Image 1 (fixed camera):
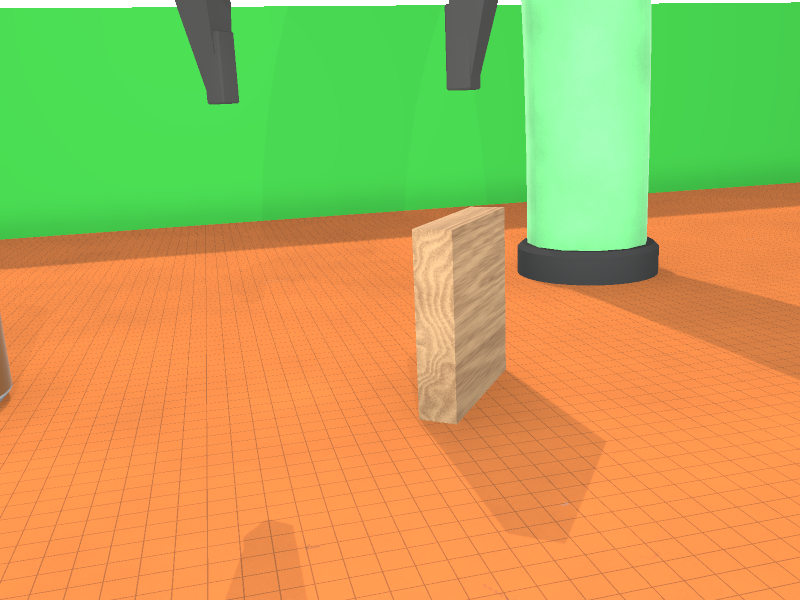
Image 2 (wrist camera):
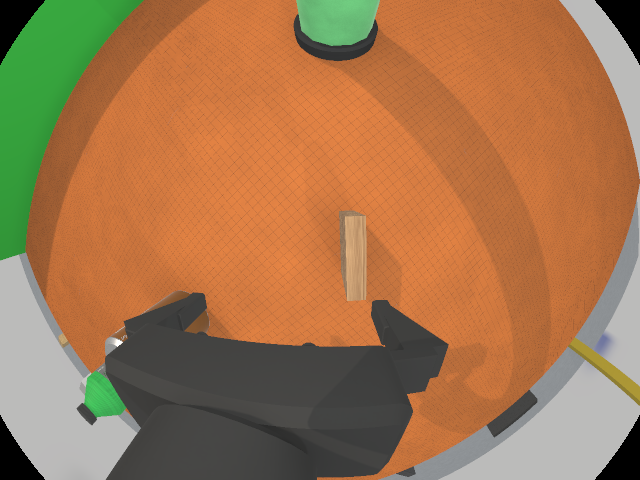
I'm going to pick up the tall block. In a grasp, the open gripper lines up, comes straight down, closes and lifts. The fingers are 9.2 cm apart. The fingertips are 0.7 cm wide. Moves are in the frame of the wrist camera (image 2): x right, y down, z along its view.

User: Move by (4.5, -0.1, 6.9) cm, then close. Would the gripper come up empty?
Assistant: No.

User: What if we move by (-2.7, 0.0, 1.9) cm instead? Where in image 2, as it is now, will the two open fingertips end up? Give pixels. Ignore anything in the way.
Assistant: (186, 290) and (319, 300)

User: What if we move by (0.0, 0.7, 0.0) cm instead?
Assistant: (207, 312) and (370, 320)
